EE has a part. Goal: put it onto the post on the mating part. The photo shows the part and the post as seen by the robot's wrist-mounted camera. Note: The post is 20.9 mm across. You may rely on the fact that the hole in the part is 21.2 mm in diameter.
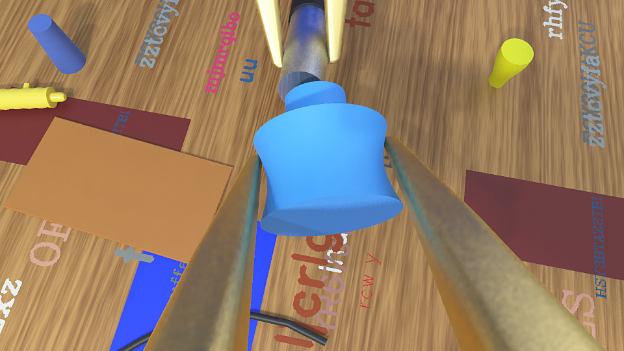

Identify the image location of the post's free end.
[301, 91]
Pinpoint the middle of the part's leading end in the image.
[314, 97]
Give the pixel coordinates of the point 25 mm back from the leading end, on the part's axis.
[322, 150]
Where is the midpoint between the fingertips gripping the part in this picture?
[322, 150]
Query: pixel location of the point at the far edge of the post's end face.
[299, 109]
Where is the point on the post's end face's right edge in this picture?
[324, 93]
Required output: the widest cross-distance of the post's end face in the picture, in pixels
47 px
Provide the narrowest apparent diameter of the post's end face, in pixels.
37 px
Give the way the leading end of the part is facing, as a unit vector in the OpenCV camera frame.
[-0.12, -0.93, 0.35]
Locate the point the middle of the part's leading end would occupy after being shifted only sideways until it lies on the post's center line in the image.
[300, 98]
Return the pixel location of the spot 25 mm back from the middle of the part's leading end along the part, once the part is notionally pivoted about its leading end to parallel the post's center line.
[311, 137]
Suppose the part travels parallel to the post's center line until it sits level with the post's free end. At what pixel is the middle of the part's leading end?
[315, 90]
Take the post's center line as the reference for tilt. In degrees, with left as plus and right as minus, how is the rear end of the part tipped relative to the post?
-12°
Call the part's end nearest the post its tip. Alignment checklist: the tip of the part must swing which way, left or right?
right
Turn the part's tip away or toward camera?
away
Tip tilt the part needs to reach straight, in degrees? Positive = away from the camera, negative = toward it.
+19°
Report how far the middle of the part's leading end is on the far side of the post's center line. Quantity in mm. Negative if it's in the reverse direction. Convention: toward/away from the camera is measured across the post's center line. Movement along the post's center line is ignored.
-1.3
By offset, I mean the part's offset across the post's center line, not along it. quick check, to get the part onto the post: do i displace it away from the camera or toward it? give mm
away from the camera, 1.3 mm
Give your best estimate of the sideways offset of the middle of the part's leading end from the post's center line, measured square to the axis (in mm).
6.3 mm
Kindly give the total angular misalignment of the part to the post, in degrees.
23°
